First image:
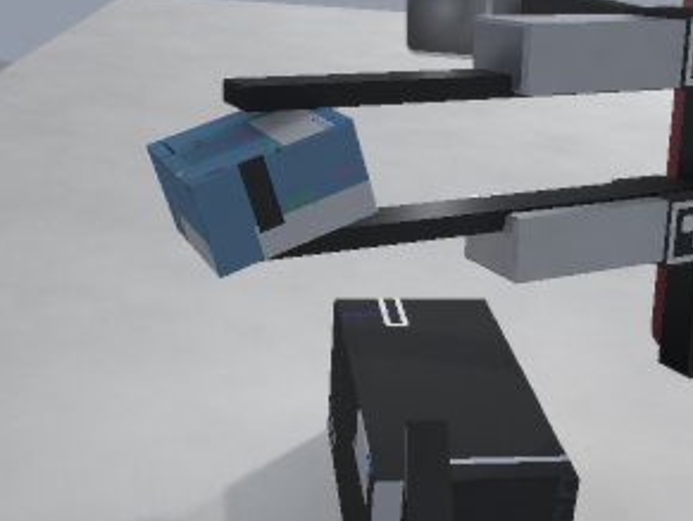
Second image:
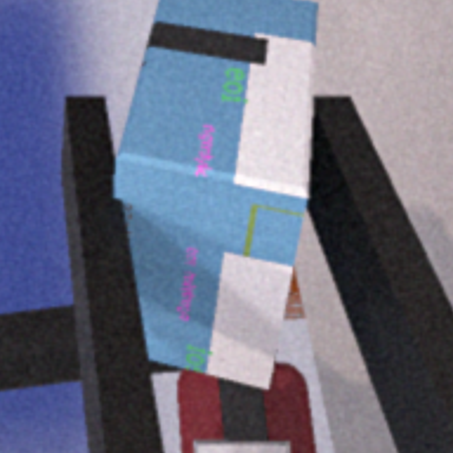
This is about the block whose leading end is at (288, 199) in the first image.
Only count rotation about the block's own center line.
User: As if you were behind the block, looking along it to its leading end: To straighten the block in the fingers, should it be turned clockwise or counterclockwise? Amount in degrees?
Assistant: 18° counterclockwise

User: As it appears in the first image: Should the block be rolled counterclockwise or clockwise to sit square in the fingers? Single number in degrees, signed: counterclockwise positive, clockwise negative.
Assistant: -18

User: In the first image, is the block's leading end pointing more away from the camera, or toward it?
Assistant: Toward
